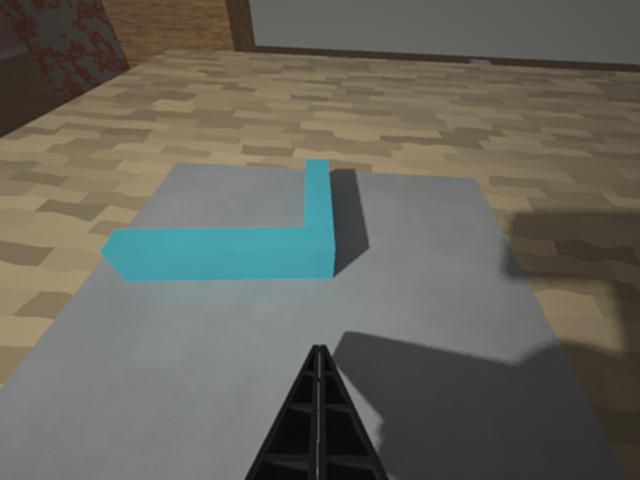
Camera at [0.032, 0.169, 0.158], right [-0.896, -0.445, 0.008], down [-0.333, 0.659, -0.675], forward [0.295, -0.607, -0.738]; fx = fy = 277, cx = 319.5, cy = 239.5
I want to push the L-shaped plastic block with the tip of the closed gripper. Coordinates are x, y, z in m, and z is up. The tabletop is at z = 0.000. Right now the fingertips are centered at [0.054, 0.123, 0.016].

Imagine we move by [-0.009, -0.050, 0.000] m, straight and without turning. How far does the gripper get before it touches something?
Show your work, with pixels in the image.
Path of the gripper's tip: [319, 356] to [370, 287]
Height above the table: 0.016 m to 0.016 m
Nothing is in the way.
Answer: All the way

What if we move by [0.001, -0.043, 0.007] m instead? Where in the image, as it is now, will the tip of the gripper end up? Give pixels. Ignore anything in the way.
[351, 283]
